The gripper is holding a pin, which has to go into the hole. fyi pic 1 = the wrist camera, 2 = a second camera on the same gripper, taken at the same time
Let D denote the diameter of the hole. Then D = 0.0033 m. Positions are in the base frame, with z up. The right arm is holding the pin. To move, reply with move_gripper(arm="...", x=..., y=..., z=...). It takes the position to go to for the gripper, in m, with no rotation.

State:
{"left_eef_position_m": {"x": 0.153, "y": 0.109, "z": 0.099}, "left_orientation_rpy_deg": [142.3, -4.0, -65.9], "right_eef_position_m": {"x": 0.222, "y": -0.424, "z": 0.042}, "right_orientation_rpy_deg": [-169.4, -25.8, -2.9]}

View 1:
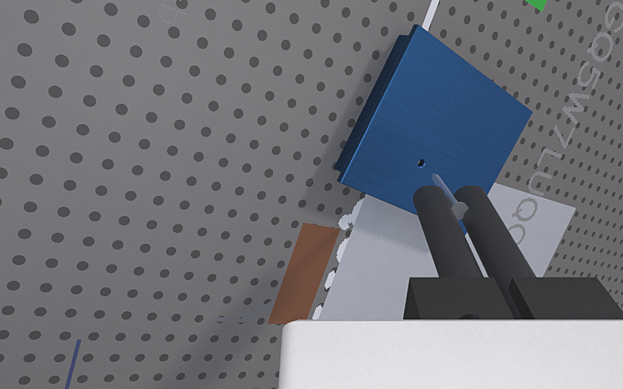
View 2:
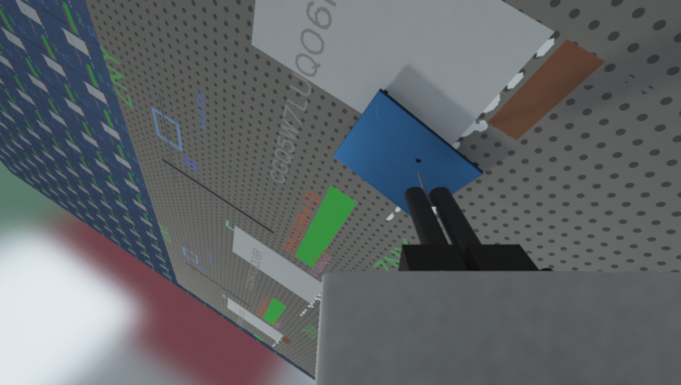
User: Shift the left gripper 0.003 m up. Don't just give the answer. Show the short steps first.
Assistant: Now at {"x": 0.153, "y": 0.109, "z": 0.099}
Move by {"x": 0.000, "y": 0.000, "z": 0.003}
x: 0.153 + 0.000 = 0.153
y: 0.109 + 0.000 = 0.109
z: 0.099 + 0.003 = 0.102
Final answer: move_gripper(arm="left", x=0.153, y=0.109, z=0.102)
